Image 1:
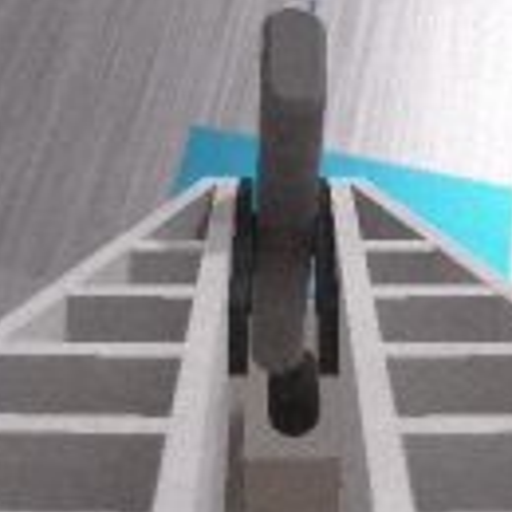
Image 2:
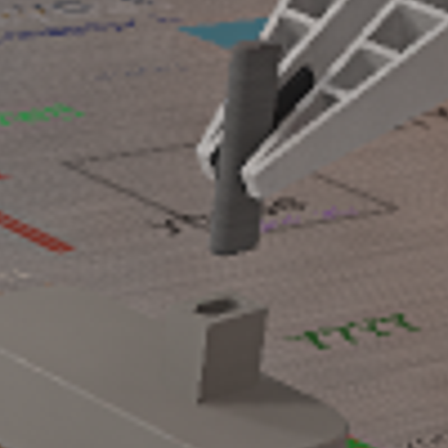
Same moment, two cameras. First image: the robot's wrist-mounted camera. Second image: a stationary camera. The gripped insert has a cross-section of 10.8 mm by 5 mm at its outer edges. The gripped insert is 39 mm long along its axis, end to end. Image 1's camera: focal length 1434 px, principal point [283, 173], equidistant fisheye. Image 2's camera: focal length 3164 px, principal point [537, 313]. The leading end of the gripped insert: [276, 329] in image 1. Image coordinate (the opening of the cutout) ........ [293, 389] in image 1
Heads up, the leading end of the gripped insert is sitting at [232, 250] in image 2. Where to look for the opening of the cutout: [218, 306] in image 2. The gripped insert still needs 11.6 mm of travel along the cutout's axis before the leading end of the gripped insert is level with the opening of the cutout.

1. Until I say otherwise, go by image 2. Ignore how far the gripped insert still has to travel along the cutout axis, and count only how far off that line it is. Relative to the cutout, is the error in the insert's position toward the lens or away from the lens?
Toward the lens

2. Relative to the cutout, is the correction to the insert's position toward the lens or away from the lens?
Away from the lens
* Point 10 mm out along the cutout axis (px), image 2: [225, 255]

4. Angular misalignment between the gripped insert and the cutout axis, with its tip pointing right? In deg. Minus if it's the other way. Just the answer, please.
1
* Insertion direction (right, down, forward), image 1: [0.00, 0.64, 0.77]
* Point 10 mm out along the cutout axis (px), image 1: [293, 337]
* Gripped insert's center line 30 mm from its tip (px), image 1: [289, 130]

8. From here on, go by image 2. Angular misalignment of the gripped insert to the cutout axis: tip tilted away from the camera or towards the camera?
Towards

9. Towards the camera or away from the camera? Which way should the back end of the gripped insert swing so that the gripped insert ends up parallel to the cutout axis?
Towards
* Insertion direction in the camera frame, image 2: [-0.15, 0.92, 0.37]
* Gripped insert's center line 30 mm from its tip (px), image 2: [251, 92]
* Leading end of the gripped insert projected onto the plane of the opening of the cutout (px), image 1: [277, 390]
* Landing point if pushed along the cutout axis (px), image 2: [225, 309]

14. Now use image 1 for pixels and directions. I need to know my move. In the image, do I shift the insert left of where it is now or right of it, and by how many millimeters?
Right of it, 1.6 mm

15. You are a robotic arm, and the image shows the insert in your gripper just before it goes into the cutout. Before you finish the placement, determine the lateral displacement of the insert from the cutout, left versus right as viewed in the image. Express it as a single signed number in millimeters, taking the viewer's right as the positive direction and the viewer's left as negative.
-1.6 mm

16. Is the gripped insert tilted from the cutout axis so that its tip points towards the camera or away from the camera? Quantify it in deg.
Away, 1°
